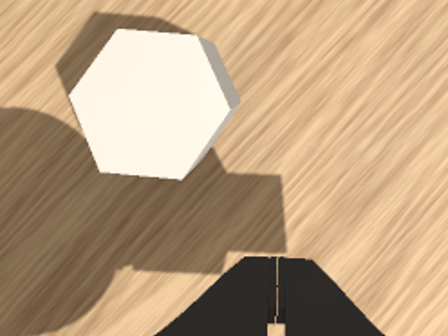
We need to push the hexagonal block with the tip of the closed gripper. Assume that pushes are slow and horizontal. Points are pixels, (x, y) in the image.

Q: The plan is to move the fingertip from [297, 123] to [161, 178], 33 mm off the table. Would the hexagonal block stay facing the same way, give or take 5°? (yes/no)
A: no
